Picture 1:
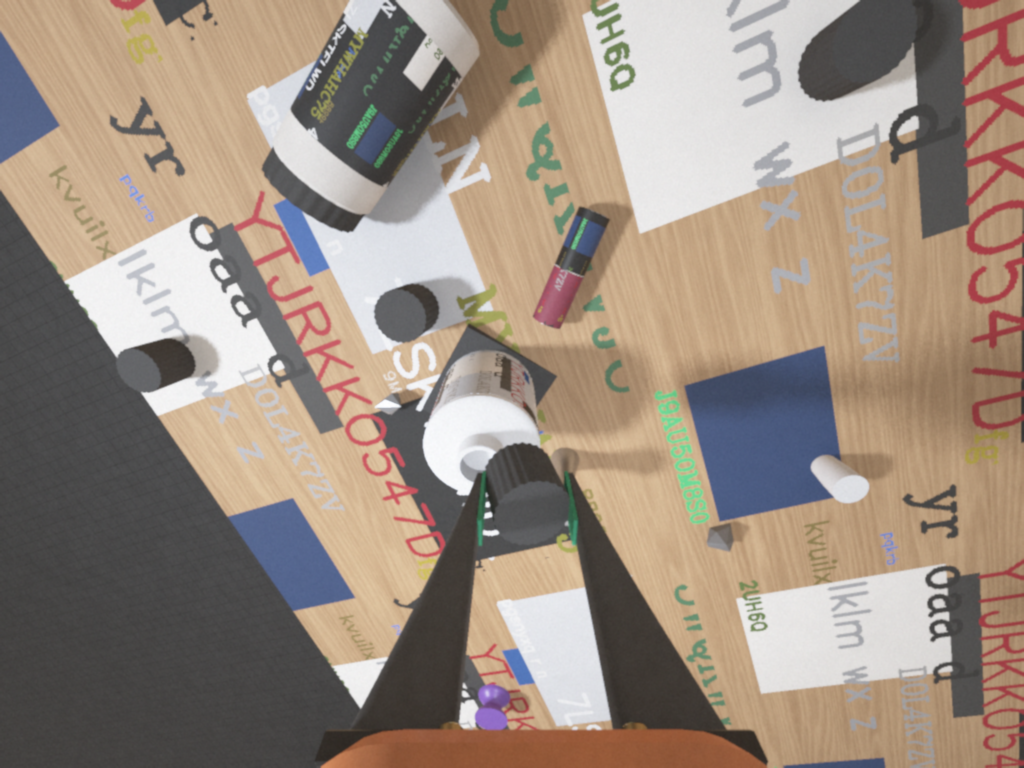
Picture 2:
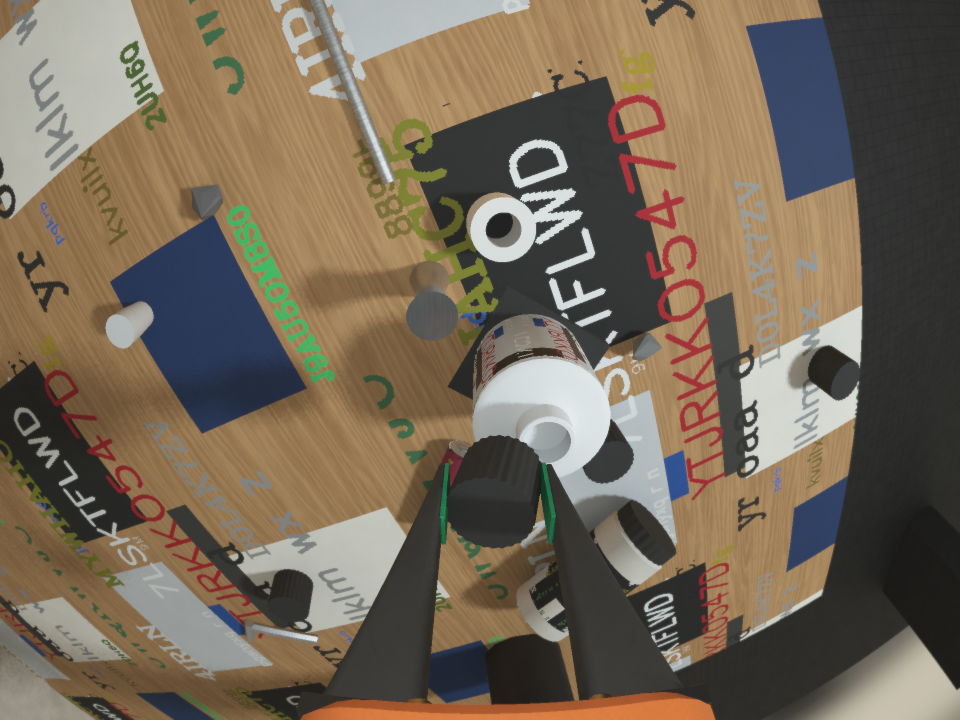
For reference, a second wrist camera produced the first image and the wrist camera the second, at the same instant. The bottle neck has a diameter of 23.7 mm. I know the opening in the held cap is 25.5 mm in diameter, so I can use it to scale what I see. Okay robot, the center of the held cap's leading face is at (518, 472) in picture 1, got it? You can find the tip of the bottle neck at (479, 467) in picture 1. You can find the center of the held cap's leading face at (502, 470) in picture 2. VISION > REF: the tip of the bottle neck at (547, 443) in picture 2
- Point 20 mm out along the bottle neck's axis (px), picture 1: (476, 494)
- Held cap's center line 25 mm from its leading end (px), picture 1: (531, 509)
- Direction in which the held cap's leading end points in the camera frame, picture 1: [-0.20, -0.40, 0.90]
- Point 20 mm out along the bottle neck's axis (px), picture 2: (553, 471)
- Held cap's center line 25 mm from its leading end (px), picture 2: (490, 510)
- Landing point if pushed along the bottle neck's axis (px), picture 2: (501, 454)
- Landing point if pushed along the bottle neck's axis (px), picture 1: (517, 458)
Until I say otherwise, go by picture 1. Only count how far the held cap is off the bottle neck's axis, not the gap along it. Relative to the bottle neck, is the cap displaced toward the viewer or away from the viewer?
Toward the viewer
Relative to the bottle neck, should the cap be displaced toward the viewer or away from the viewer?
Away from the viewer
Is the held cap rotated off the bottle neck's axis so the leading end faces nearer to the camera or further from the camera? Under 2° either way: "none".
none
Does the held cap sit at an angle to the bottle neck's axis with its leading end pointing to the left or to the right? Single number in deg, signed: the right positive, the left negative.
-11
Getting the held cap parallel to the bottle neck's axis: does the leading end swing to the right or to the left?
Right
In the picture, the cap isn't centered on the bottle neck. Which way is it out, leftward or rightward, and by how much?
Rightward, 17.8 mm
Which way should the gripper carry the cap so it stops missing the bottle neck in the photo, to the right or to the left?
It should carry it to the left.
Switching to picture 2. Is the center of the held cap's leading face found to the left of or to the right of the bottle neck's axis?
Left
